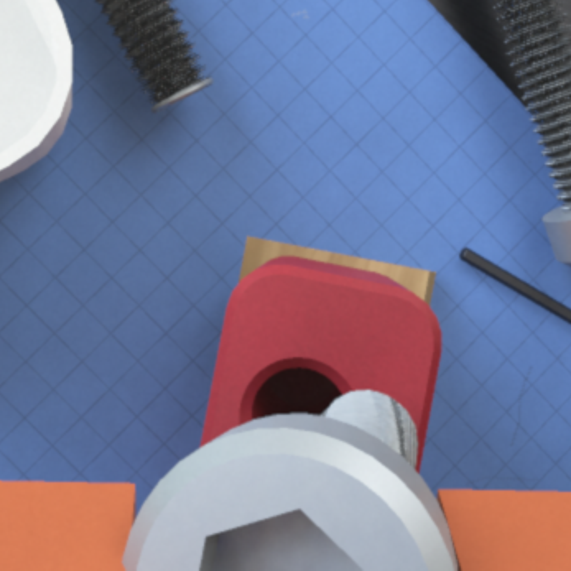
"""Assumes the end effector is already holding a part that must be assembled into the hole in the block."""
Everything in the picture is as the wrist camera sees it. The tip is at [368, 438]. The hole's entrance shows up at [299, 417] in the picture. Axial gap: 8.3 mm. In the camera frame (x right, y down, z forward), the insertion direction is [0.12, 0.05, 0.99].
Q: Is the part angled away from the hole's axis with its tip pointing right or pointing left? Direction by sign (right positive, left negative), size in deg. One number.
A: 7
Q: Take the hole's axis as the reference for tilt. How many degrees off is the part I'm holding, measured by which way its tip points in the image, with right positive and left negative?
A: 7°
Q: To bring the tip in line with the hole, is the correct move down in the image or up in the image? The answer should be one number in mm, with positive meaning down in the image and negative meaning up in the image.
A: -1.5
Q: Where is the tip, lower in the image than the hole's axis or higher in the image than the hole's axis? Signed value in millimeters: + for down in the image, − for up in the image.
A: 1.5
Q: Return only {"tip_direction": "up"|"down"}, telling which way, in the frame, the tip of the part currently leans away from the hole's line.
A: {"tip_direction": "down"}
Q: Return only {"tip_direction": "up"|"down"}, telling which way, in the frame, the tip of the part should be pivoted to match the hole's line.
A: {"tip_direction": "up"}
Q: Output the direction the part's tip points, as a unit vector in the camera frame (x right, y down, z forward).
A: [0.23, 0.13, 0.96]
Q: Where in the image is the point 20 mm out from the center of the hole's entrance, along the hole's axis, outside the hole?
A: [297, 442]
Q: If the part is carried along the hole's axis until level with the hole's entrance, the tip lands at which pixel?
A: [365, 428]
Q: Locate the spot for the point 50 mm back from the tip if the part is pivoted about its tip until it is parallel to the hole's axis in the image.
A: [392, 532]
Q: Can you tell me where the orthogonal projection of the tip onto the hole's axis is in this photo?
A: [298, 427]
